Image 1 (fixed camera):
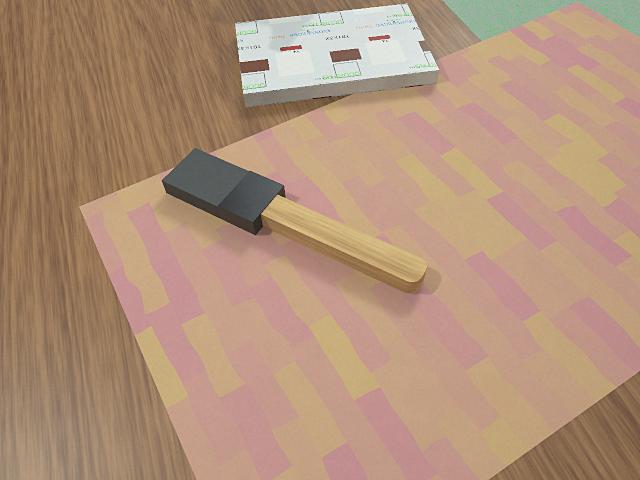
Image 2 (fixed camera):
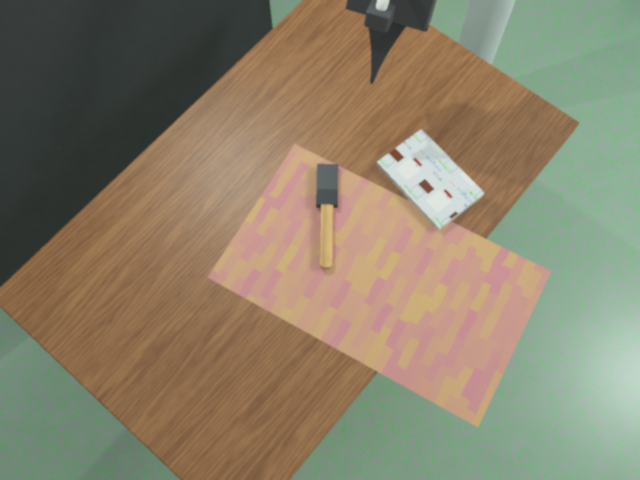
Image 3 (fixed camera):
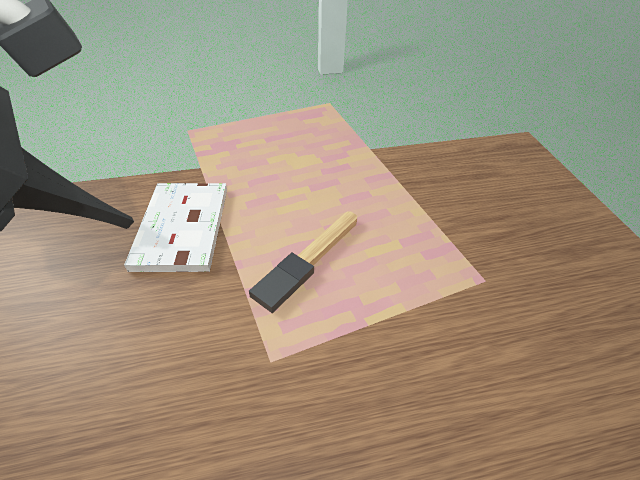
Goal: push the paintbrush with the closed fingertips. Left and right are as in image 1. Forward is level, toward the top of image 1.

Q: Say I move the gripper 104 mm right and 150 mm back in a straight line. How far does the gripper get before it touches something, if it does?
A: All the way
